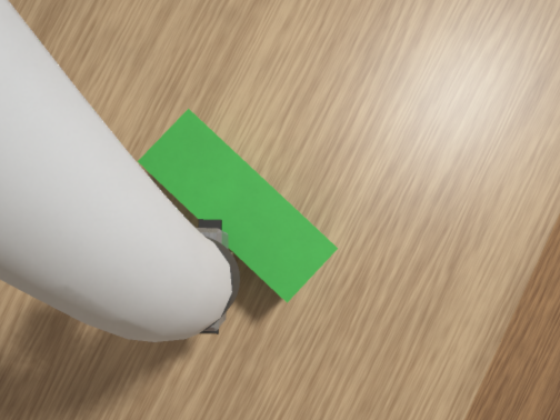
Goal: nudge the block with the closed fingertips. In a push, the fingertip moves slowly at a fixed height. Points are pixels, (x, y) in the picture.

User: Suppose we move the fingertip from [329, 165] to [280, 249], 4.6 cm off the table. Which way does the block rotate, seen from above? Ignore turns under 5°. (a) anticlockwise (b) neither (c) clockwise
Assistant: c
